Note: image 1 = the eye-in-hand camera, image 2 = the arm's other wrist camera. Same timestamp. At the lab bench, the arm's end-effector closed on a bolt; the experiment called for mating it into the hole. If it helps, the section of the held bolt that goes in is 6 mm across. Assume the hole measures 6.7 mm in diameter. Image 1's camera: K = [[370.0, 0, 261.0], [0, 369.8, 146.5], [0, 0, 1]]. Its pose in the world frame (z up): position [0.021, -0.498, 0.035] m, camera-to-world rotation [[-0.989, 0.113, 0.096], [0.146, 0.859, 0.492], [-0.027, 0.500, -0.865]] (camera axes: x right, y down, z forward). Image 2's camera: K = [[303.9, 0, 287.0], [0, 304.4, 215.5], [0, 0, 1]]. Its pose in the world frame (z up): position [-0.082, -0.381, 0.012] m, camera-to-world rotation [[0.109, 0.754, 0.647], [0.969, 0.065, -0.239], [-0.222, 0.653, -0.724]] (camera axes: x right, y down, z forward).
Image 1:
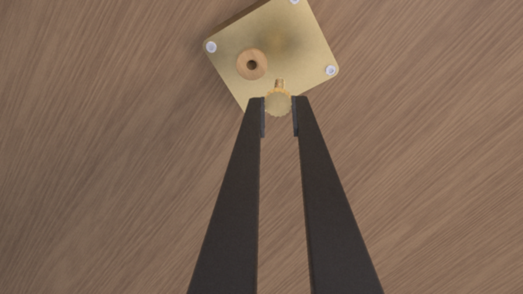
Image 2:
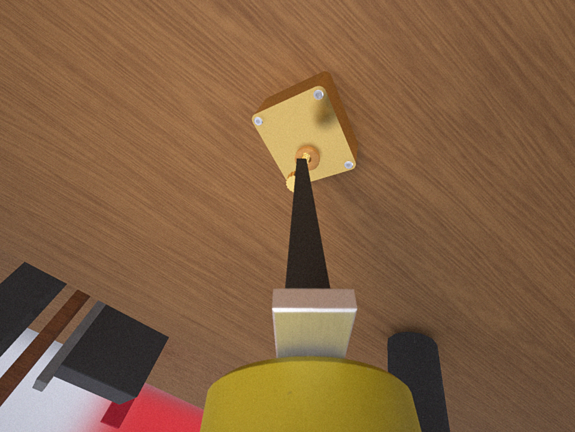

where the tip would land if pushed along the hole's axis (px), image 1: (279, 69)

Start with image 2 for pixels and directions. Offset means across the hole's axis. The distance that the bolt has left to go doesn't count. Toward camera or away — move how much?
18.0 mm away from the camera.
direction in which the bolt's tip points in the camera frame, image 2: [0.22, -0.69, 0.69]

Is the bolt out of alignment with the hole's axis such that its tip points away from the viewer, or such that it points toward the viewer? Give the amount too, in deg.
Hard to tell from this view: probably between 9° toward and 46° away. I'd look again from closer, or from another side.
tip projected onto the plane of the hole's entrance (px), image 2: (311, 140)
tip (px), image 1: (280, 82)
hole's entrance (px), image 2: (306, 160)
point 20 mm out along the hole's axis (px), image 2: (302, 174)
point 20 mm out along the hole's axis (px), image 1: (249, 76)
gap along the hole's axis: 23.7 mm
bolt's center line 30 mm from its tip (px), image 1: (278, 102)
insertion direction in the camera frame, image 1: [0.03, -0.50, 0.87]
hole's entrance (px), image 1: (251, 65)
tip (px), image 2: (305, 156)

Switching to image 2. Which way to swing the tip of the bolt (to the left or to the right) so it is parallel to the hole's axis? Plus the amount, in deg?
Unclear from this view: somewhere between 19° left and 38° right. I'd look again from closer, or from another side.
